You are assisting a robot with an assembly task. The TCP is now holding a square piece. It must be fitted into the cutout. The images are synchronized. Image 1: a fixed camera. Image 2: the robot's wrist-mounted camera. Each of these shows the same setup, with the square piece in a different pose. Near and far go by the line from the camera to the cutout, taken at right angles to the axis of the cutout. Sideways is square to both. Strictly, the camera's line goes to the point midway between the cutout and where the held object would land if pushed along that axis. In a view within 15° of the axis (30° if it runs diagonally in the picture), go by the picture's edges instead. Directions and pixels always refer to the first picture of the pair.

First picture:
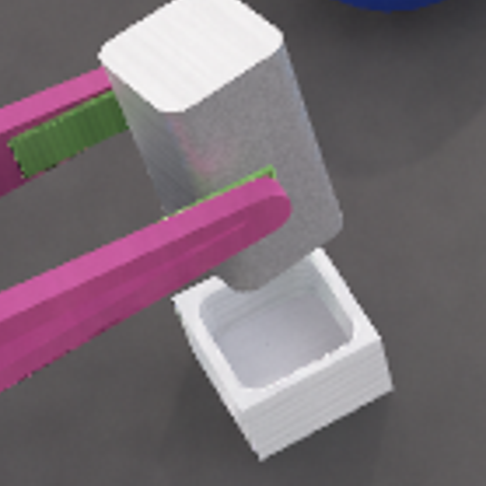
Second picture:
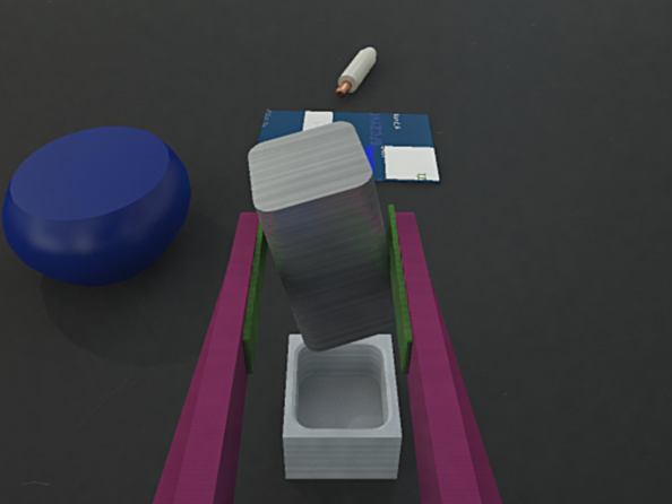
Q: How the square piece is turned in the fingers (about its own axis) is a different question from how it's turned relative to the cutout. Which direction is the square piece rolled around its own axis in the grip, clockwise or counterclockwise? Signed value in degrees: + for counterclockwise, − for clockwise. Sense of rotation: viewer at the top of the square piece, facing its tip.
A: 11

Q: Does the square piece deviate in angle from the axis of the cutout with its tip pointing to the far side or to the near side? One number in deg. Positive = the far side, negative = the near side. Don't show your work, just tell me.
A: -12

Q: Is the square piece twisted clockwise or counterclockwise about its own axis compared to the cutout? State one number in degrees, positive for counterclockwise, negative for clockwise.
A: 11

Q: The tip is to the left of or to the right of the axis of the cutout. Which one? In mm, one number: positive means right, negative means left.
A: 2.2

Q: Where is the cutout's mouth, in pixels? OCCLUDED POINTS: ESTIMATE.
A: (275, 317)

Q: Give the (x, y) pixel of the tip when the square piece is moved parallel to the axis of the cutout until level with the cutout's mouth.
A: (287, 315)

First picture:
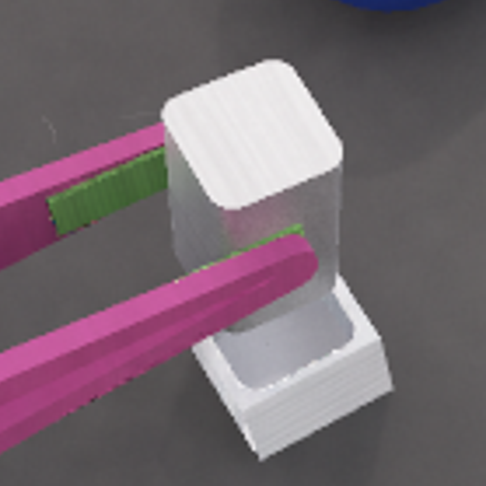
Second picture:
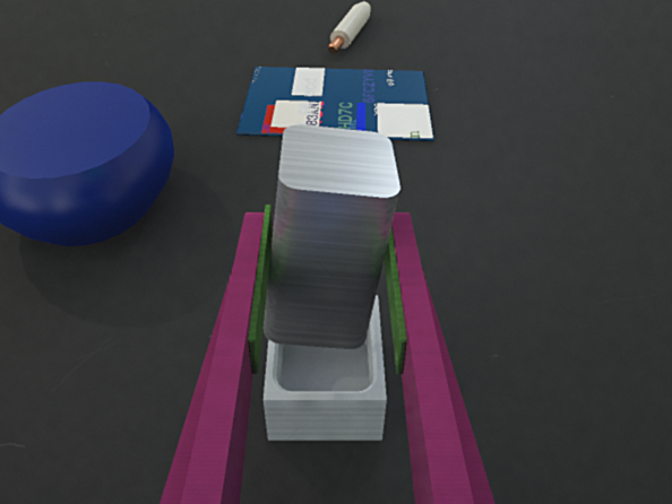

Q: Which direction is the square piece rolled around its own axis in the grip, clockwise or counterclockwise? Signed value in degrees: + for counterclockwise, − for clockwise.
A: 0

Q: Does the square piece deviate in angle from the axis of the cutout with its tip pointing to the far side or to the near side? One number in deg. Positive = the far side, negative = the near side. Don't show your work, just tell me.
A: 5

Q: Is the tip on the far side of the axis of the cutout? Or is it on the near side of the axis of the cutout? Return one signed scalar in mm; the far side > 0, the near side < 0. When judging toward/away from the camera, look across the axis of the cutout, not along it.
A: 2.2

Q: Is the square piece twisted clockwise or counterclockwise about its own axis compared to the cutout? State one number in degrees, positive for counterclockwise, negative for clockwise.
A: 0

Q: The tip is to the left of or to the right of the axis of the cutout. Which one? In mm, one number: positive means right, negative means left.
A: -0.4

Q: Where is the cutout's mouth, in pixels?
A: (275, 317)

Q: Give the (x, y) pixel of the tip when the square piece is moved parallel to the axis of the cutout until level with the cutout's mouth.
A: (270, 308)

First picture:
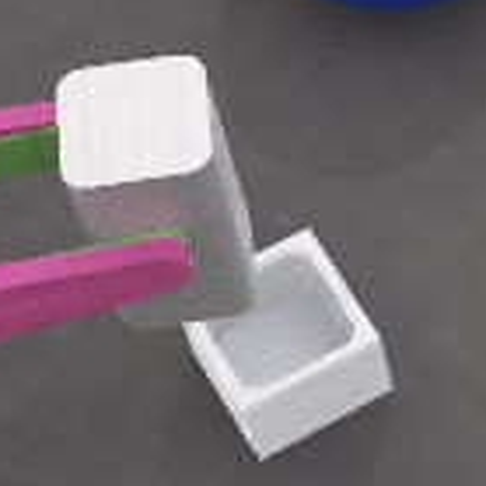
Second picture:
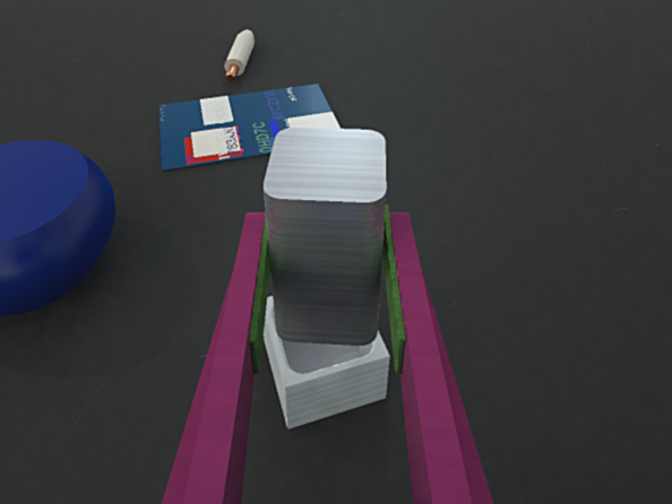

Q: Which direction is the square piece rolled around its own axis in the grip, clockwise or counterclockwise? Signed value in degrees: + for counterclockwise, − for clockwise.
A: -4

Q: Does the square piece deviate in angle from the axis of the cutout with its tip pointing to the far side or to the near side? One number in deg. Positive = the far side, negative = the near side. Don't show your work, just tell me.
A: -1

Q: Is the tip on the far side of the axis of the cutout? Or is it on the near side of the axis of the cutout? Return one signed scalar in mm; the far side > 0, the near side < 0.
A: -0.3

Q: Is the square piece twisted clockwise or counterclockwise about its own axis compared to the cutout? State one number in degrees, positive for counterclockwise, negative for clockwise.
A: -22

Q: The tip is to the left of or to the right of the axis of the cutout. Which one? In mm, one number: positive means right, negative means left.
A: -11.7

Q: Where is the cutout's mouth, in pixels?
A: (275, 317)

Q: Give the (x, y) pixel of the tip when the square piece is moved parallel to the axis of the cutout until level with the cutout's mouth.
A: (214, 339)

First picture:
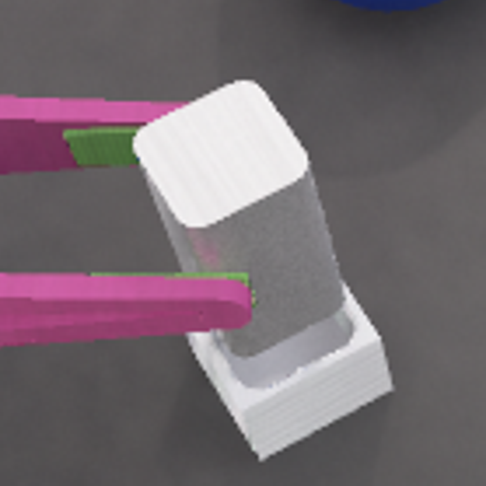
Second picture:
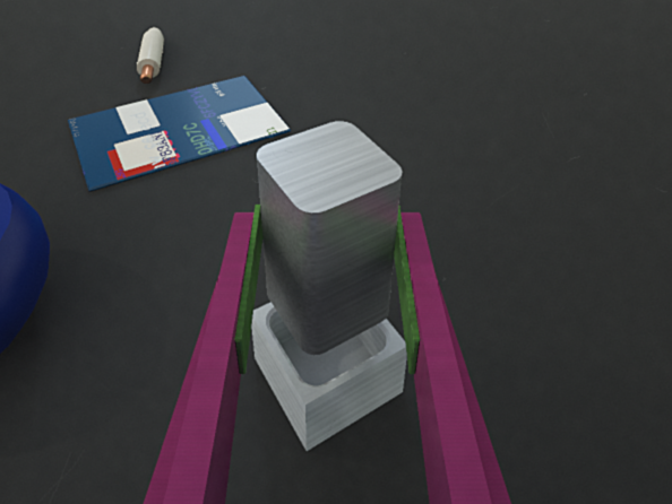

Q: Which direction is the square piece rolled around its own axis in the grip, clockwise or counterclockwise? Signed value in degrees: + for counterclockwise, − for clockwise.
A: 31

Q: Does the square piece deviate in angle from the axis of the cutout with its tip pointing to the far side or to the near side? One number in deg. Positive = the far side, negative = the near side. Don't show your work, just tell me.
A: 0

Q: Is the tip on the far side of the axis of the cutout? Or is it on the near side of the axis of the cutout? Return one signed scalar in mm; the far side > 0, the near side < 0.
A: 0.0

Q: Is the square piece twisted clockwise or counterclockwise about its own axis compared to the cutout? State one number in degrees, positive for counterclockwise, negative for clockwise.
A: 0

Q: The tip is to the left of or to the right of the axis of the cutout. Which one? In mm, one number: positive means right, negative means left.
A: 0.1

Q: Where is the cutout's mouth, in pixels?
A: (275, 317)

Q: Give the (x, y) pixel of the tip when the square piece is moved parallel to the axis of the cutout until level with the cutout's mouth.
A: (275, 317)

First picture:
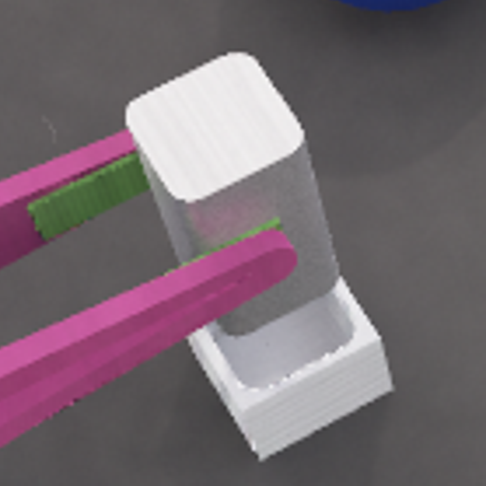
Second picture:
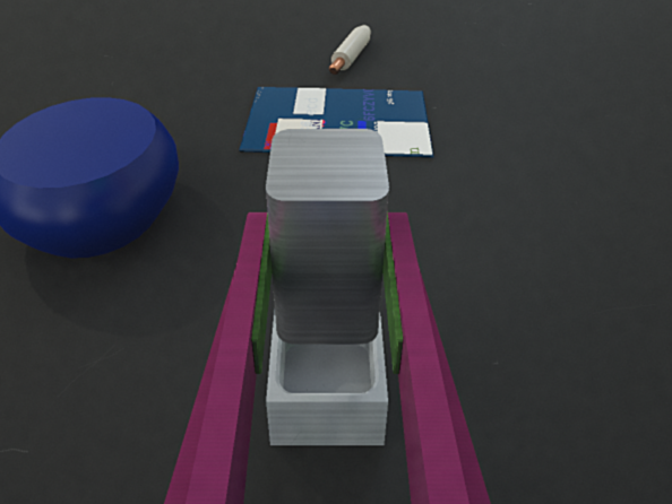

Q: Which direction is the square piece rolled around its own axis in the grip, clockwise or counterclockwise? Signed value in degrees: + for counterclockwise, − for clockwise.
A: 0

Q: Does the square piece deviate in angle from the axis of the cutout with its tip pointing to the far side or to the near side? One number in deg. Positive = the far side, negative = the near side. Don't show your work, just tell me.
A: 0

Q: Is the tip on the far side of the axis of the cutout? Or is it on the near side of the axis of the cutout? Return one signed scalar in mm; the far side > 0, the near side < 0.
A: -0.1

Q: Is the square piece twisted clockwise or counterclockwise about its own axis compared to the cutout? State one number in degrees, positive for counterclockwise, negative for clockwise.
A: 0

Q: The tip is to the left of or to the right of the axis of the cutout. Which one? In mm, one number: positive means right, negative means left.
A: 0.0

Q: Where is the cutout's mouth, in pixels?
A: (275, 317)

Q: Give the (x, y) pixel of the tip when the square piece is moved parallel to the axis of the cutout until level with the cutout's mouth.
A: (275, 318)
